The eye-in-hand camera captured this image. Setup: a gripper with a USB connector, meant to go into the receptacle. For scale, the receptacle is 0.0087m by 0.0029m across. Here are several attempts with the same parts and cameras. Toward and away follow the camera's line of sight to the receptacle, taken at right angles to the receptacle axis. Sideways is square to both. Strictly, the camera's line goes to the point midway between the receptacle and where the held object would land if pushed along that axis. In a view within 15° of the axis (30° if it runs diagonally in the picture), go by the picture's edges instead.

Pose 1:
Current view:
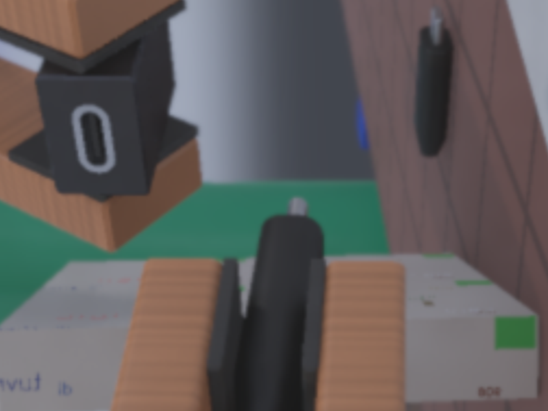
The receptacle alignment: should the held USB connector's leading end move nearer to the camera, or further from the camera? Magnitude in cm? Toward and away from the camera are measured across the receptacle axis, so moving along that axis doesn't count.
0.27 cm nearer

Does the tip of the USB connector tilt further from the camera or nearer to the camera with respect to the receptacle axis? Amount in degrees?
2° nearer

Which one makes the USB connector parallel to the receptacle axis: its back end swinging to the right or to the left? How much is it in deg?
2° right

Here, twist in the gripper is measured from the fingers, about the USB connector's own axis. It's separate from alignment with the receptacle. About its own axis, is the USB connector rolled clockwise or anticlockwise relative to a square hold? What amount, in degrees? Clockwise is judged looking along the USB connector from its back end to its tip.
0°

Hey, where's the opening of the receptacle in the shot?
(93, 139)

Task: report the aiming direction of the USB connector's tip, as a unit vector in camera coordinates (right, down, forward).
[0.05, -0.68, 0.74]

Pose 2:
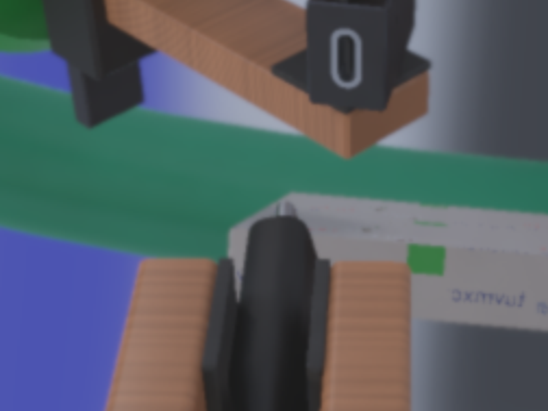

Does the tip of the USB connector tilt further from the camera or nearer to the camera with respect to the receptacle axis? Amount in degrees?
4° further

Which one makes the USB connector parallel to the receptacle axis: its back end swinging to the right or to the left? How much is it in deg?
9° left

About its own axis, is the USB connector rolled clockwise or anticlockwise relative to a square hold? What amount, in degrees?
13° anticlockwise

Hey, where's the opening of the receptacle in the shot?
(346, 58)

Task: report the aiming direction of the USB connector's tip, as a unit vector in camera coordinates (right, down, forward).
[0.01, -0.66, 0.75]

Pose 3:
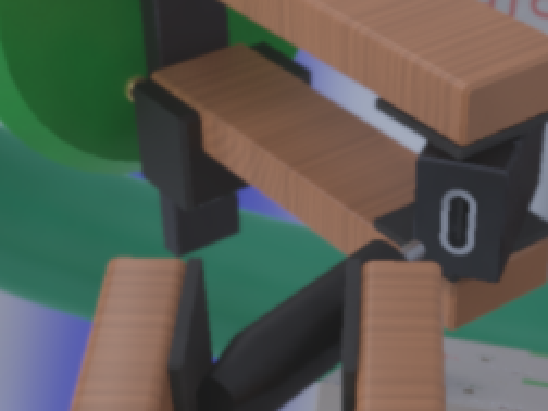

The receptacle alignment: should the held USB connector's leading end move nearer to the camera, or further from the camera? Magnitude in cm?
0.17 cm nearer

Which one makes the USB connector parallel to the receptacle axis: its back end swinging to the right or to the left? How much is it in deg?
18° right

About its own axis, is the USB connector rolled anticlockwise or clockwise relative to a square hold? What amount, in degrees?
28° clockwise

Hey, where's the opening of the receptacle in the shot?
(458, 222)

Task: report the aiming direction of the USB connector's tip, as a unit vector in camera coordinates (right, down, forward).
[0.57, -0.44, 0.70]

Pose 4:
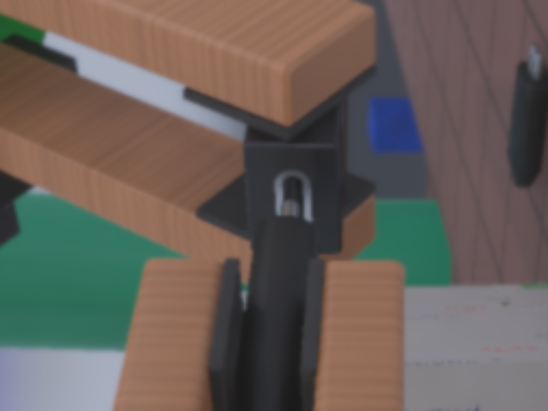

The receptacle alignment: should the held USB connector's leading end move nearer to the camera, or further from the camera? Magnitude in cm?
0.00 cm

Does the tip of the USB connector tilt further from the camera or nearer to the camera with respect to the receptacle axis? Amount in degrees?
0°

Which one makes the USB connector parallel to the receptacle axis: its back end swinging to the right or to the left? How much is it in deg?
0°

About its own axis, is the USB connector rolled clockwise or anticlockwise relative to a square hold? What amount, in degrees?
0°

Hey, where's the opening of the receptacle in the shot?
(293, 202)

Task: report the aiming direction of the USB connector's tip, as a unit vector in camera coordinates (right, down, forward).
[0.01, -0.66, 0.75]
